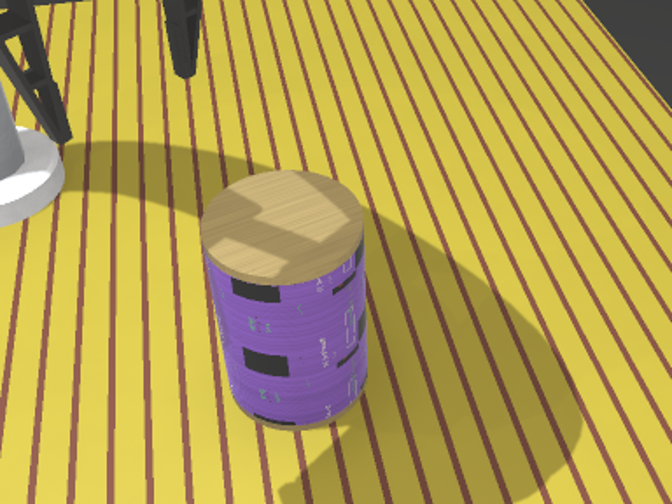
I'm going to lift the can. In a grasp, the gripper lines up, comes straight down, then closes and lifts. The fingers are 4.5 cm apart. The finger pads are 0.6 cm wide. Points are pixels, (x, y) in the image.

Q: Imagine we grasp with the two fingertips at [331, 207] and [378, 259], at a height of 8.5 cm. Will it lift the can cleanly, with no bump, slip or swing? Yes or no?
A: No
